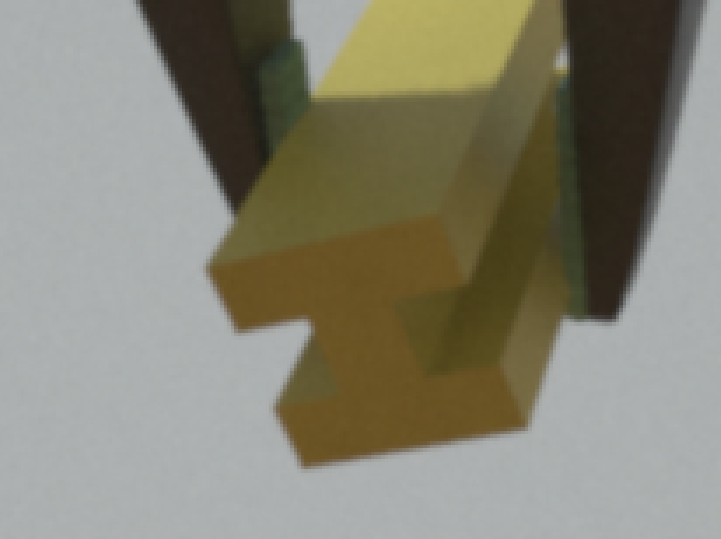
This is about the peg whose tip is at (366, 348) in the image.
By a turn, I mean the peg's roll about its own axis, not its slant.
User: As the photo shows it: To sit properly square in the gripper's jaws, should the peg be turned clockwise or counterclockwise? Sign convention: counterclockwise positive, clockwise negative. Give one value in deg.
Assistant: -17
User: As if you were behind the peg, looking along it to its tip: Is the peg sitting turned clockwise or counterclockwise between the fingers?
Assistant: Clockwise
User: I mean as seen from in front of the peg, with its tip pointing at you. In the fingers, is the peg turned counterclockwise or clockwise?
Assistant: Counterclockwise
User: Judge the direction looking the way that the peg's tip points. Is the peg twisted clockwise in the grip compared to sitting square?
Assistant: Yes
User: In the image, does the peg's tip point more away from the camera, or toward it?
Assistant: Toward
